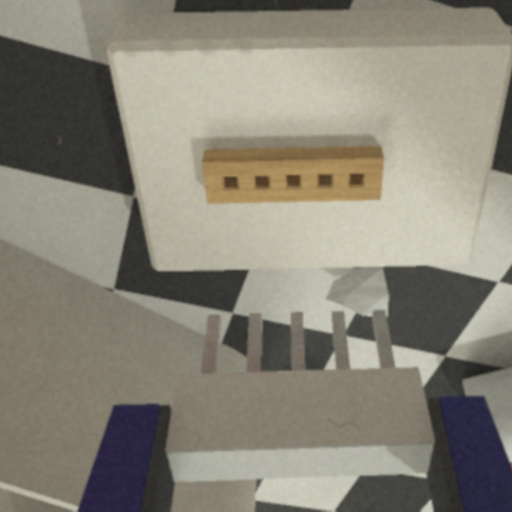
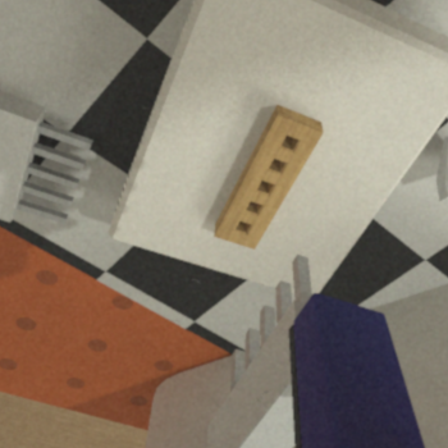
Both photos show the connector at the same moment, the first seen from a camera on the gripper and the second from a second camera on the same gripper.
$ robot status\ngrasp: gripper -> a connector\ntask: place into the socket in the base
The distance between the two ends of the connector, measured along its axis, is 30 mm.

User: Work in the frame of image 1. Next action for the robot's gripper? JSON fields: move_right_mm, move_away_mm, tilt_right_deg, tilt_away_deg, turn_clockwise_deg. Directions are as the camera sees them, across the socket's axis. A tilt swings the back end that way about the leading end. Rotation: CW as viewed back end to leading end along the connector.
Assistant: {"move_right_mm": -0.2, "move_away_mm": 0.1, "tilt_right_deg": 0, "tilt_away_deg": 0, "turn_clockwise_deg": 0}
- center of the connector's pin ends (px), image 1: (296, 316)
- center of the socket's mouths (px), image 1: (293, 181)
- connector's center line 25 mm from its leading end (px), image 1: (300, 435)
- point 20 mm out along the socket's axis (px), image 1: (294, 234)
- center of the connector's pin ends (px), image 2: (267, 309)
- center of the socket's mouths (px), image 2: (265, 188)
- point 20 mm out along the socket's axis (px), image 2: (266, 235)
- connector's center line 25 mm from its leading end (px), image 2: (269, 417)
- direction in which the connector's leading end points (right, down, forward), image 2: [-0.03, -0.58, 0.82]
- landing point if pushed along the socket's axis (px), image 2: (265, 187)
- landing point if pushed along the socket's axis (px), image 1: (294, 181)

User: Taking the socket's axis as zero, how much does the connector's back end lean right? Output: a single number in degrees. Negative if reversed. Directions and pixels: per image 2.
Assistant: 0

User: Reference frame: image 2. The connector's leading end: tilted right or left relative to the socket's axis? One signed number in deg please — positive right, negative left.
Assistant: 0
